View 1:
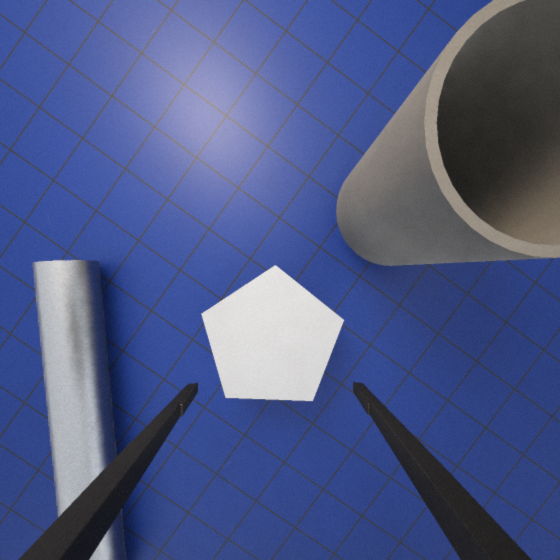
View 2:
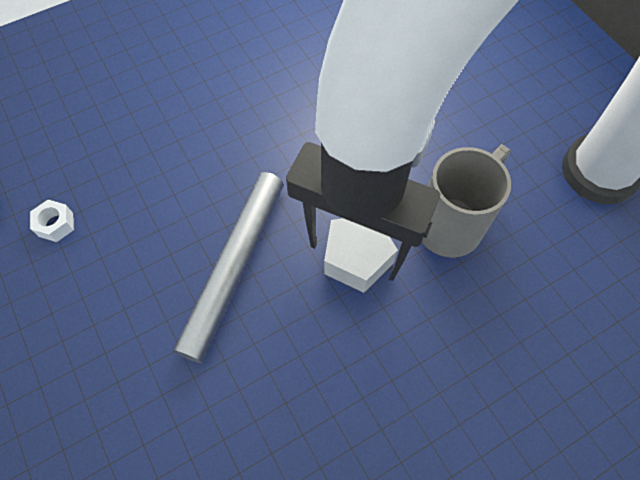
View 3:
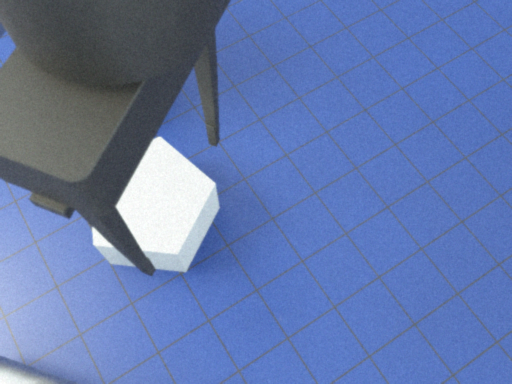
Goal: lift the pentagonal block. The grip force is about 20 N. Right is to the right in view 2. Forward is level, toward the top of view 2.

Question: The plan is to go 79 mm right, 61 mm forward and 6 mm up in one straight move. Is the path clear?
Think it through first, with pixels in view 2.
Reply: Path of the gripper's tip: (352, 262) to (425, 207)
Height above the table: 42 mm to 49 mm
After 70 mm, a finger hits the mug at (460, 211).
Answer: No
